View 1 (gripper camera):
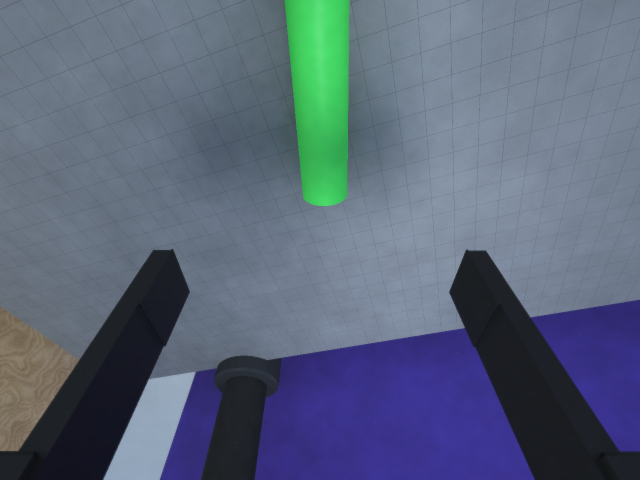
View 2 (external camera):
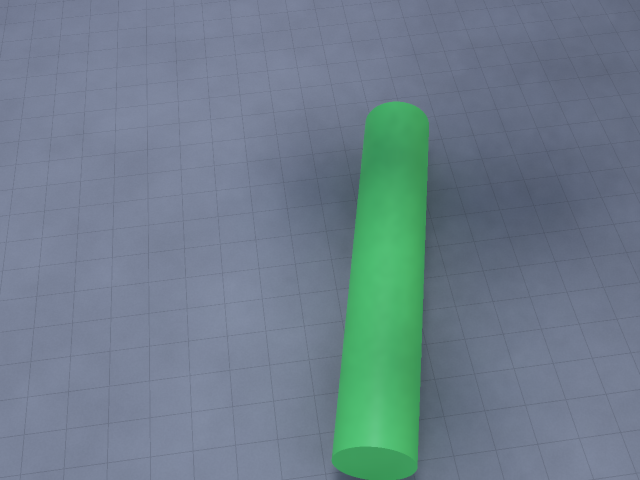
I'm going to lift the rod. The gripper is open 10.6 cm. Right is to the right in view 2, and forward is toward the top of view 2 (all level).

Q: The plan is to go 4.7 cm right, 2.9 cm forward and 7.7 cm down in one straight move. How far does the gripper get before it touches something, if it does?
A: All the way
